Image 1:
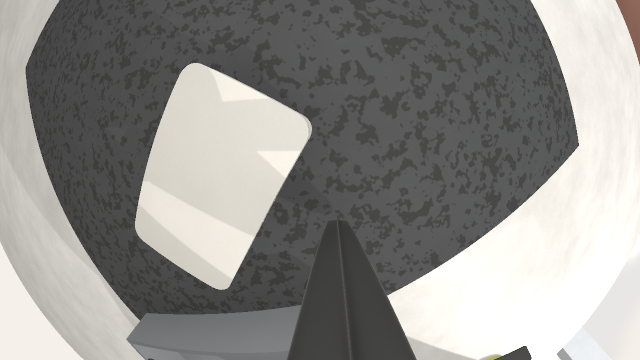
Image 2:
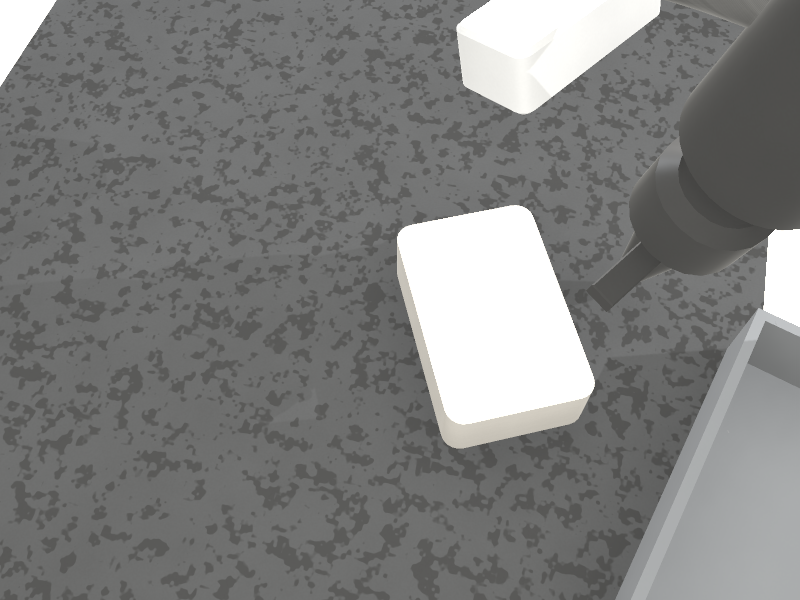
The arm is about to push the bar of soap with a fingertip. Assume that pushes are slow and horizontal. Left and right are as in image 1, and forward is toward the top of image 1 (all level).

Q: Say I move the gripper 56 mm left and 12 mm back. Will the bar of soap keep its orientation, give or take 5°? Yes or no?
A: No
